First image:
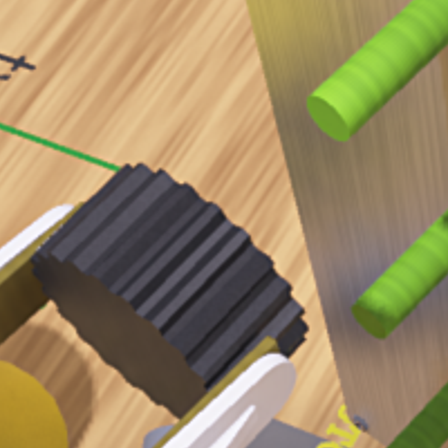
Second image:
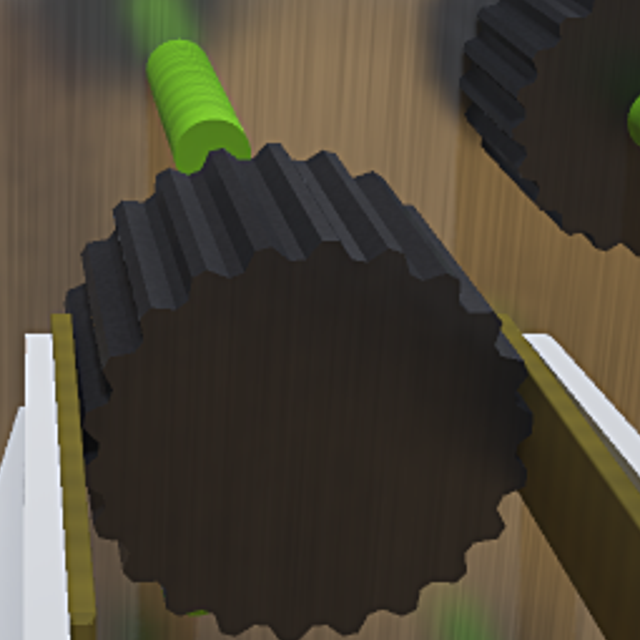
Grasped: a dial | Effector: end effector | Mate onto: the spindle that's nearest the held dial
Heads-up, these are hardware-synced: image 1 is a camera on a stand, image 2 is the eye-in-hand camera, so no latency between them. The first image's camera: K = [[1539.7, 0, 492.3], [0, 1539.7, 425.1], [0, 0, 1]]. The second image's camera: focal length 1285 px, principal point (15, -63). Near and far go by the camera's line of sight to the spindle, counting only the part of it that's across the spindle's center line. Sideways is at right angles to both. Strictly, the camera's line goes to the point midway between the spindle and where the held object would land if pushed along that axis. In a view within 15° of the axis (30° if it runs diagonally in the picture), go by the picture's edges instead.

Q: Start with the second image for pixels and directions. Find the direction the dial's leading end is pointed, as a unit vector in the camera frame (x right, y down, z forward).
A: [-0.04, -0.25, 0.97]
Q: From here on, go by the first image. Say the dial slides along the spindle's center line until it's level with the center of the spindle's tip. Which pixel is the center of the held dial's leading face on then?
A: (333, 143)
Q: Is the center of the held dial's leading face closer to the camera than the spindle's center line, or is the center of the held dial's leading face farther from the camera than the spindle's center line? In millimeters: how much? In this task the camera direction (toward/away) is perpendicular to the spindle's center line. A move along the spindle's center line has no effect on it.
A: 4.5 mm farther
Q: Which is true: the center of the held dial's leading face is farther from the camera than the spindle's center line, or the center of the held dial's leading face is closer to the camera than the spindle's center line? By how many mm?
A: 4.5 mm farther
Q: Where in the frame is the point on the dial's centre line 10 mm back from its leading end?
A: (165, 306)
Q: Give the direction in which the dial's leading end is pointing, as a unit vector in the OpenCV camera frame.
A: [0.60, -0.72, 0.35]
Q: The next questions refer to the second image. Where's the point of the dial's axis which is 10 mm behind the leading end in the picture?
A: (284, 391)
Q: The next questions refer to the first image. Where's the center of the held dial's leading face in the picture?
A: (213, 257)
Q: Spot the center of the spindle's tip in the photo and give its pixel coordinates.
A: (327, 118)
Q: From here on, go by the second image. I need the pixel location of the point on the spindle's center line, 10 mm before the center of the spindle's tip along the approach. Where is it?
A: (229, 194)
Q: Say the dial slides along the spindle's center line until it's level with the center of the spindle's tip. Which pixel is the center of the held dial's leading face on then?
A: (211, 202)
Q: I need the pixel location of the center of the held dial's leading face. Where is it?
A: (256, 324)
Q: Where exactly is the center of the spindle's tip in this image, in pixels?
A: (212, 155)
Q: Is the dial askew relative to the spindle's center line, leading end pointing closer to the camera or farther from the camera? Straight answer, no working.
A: Closer
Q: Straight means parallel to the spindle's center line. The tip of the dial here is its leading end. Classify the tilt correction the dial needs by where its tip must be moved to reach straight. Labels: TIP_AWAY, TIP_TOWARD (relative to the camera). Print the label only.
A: TIP_AWAY
